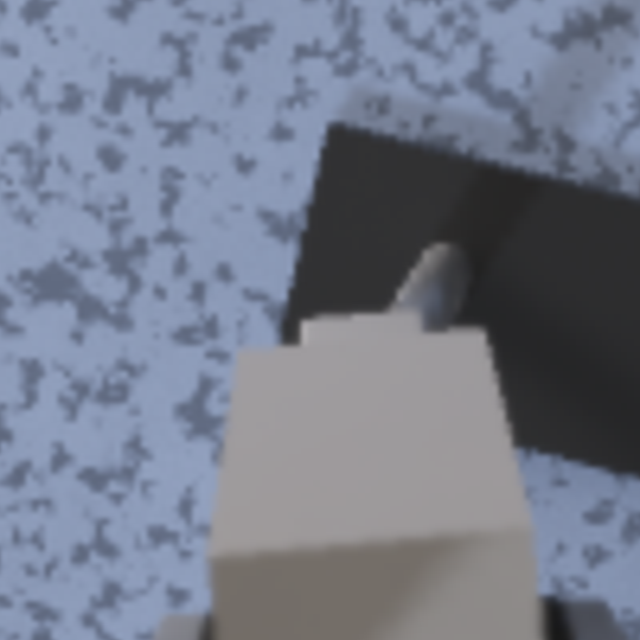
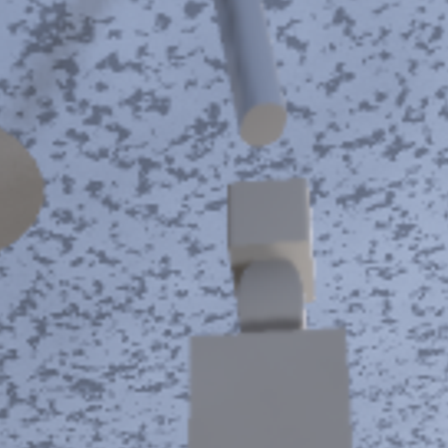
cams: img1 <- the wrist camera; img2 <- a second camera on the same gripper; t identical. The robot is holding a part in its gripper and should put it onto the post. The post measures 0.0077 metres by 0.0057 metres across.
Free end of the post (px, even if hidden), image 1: (377, 399)
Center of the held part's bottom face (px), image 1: (369, 385)
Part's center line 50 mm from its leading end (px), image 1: (381, 607)
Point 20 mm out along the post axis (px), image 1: (344, 460)
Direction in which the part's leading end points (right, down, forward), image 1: [-0.01, -0.23, 0.97]
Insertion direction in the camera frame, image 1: [0.13, -0.20, 0.97]
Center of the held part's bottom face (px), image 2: (271, 211)
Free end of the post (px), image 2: (263, 125)
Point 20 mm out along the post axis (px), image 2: (290, 251)
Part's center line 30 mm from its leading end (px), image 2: (276, 415)
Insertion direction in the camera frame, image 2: [-0.17, -0.88, 0.45]
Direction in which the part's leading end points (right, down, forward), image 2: [-0.03, -0.87, 0.49]
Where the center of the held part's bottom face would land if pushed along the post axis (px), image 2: (258, 145)
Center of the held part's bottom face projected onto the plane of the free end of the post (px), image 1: (386, 356)
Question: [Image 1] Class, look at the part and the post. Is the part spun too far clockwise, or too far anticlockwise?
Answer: anticlockwise
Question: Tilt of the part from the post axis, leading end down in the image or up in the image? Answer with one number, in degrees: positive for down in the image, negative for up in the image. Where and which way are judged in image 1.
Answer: -2
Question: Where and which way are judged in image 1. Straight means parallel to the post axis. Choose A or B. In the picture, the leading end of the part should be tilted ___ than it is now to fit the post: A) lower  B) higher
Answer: A
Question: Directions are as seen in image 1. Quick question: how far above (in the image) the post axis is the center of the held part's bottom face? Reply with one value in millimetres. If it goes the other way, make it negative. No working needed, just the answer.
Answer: 3.7
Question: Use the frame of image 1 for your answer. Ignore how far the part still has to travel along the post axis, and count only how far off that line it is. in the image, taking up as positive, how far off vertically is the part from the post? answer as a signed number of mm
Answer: +3.7 mm
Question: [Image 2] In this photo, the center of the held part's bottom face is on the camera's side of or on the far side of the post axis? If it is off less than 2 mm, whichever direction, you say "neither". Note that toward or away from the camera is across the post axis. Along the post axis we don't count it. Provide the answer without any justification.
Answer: Far side
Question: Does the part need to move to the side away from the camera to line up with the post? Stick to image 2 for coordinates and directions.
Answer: No
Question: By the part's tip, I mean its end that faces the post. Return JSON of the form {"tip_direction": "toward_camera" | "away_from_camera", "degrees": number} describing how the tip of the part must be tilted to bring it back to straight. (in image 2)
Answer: {"tip_direction": "toward_camera", "degrees": 3}
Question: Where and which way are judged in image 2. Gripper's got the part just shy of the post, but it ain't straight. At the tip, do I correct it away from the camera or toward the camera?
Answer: Toward
